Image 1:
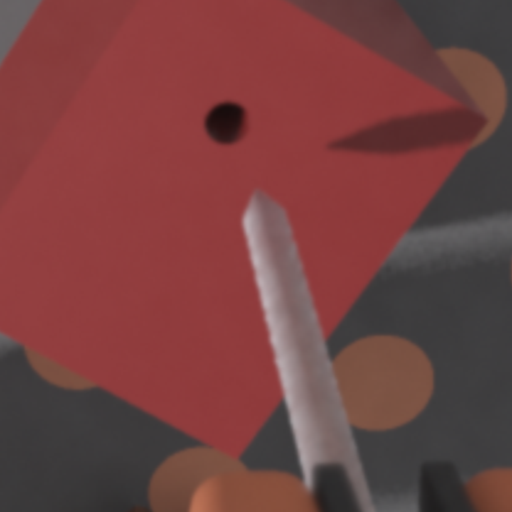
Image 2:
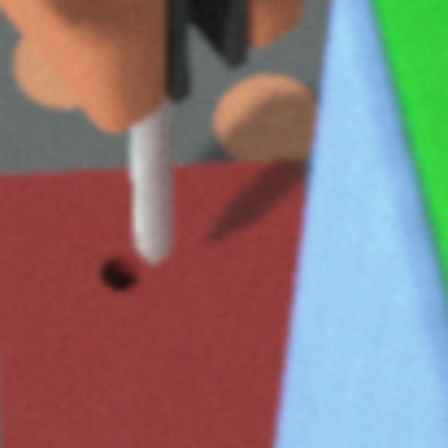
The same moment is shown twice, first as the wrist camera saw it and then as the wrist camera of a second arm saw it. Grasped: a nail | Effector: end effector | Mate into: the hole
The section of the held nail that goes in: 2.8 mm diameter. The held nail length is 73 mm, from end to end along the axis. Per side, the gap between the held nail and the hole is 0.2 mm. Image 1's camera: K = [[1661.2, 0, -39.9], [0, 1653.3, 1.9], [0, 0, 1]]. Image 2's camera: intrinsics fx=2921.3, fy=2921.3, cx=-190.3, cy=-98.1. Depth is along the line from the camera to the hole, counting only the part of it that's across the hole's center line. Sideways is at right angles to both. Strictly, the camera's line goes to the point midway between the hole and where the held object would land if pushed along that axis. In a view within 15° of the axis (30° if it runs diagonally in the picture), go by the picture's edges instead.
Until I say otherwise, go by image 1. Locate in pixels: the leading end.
(257, 191)
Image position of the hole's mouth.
(227, 123)
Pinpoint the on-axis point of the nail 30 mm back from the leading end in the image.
(328, 454)
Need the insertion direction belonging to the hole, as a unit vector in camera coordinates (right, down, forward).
[0.02, -0.29, 0.96]
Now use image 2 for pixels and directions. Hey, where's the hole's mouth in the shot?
(120, 273)
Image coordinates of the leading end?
(155, 262)
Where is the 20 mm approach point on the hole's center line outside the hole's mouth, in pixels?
(112, 156)
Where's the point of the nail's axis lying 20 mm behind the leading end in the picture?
(151, 155)
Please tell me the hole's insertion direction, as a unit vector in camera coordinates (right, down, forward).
[0.11, 0.55, 0.83]
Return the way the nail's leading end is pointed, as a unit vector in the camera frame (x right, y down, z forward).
[0.11, 0.50, 0.86]
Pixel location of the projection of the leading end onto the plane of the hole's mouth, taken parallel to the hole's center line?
(156, 291)
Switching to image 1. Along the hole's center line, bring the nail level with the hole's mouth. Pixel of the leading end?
(247, 162)
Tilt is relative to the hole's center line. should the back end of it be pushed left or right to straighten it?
right
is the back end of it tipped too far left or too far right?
left
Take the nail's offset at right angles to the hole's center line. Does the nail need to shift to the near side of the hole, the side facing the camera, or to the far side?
near
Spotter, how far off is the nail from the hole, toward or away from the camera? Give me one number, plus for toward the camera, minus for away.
-3.3 mm
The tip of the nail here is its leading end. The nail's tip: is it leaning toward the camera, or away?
toward
